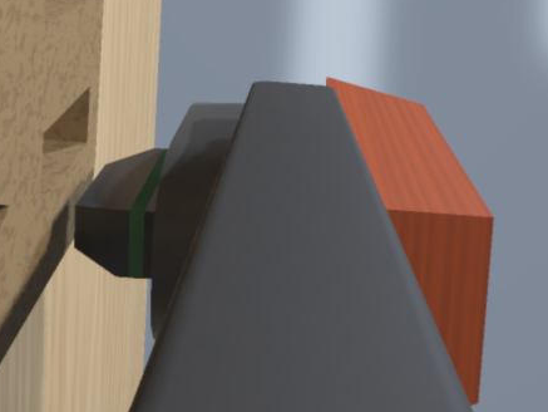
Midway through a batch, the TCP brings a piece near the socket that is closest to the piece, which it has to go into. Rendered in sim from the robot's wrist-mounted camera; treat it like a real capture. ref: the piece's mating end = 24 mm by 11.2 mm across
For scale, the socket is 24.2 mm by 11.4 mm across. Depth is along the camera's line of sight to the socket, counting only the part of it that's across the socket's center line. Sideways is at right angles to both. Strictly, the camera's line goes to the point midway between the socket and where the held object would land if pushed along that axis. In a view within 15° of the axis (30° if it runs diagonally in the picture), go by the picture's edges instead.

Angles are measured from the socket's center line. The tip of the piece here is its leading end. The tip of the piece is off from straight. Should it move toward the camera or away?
toward

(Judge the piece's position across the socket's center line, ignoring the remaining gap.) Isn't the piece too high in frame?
No

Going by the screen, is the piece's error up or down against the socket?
The error is down on the screen.

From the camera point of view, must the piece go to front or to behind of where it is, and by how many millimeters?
To front, 4.7 mm

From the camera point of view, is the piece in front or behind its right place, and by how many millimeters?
Behind, 4.7 mm

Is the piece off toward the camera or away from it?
away
